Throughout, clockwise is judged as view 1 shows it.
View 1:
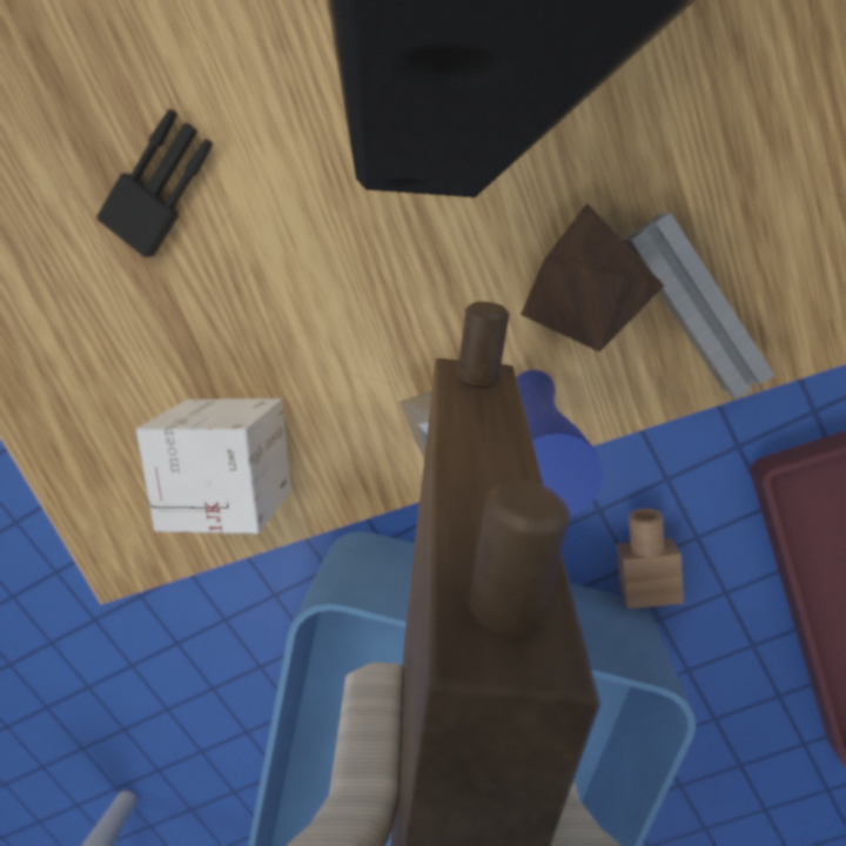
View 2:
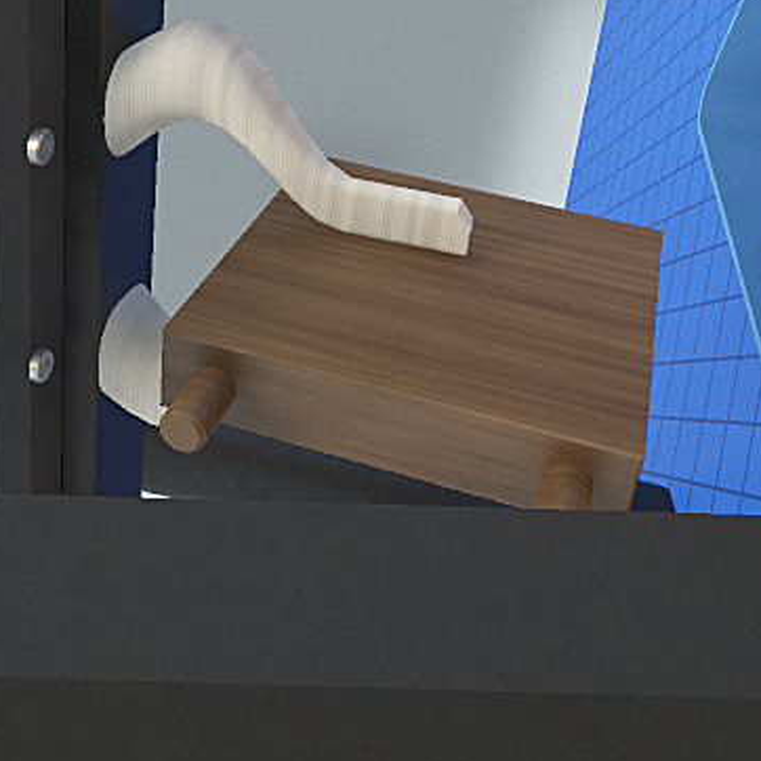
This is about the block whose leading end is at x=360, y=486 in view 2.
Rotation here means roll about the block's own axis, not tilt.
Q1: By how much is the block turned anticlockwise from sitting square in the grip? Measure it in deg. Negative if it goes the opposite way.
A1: -1
